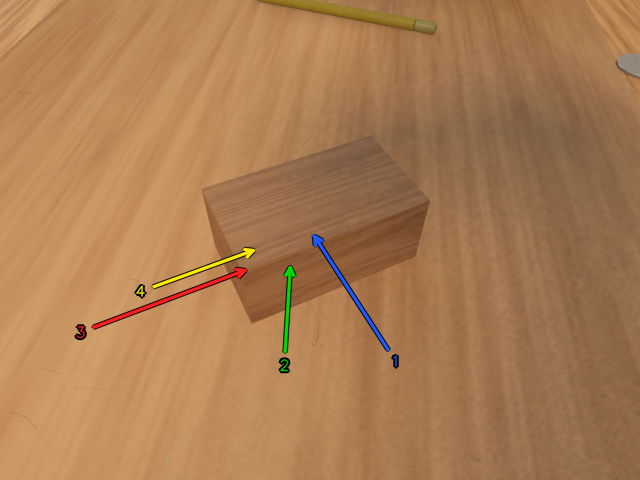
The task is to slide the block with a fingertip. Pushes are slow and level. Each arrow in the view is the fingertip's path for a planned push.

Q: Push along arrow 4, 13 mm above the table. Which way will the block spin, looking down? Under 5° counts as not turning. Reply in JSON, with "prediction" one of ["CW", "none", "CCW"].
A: {"prediction": "none"}
